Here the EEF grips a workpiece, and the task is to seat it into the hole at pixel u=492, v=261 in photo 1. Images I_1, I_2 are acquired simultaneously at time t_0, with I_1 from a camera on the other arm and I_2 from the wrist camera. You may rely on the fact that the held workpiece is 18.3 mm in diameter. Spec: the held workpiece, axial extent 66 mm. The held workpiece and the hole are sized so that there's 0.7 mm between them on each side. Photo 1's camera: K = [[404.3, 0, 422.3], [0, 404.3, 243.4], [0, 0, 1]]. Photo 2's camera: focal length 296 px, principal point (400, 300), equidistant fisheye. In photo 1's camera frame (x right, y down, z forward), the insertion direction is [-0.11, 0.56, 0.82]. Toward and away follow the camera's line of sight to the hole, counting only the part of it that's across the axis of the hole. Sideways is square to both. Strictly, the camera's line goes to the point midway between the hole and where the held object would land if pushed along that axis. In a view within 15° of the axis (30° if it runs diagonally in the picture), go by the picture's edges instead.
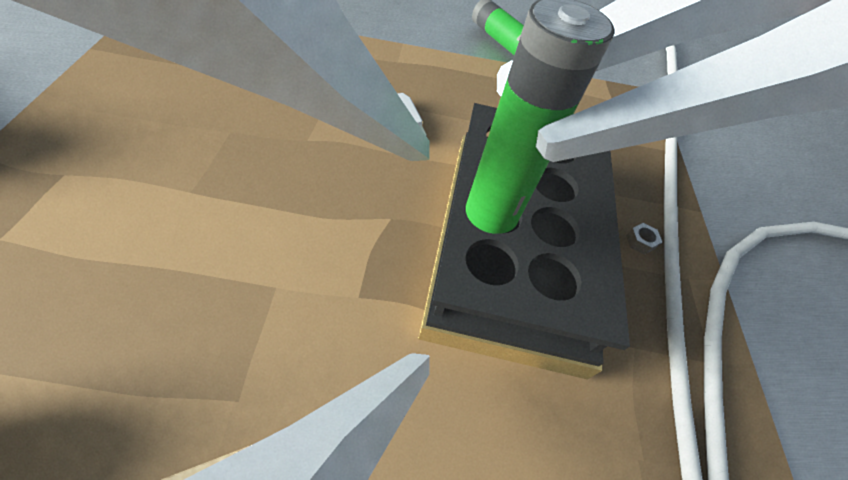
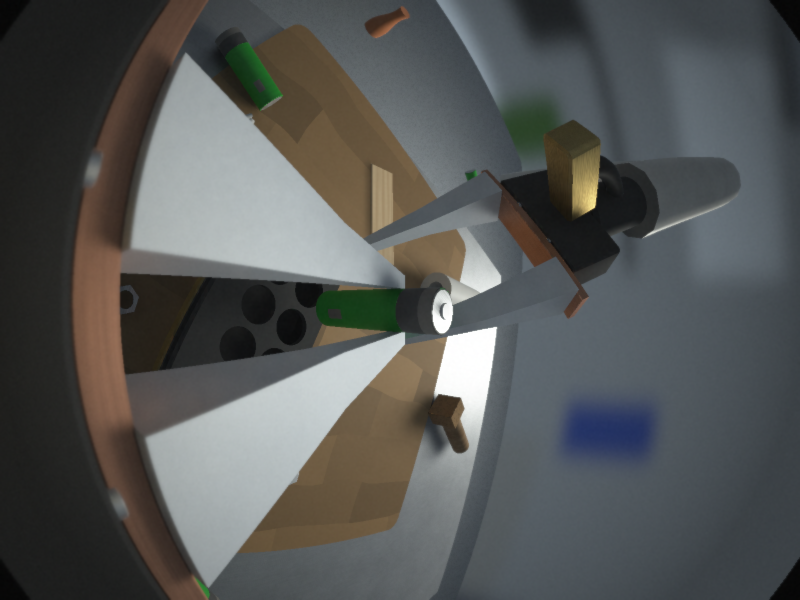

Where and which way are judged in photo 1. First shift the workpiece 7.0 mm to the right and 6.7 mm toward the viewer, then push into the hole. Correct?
Yes. It's already straight, so go ahead.
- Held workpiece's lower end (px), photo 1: (492, 212)
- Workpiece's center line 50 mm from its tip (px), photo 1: (546, 82)
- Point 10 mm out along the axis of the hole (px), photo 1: (499, 246)
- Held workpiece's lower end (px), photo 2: (329, 308)
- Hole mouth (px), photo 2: (309, 290)
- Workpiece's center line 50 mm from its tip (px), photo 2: (410, 310)
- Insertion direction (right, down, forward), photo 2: [-0.81, 0.00, 0.58]
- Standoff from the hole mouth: 16.8 mm
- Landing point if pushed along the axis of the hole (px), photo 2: (309, 307)
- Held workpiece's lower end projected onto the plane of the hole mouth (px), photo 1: (480, 240)
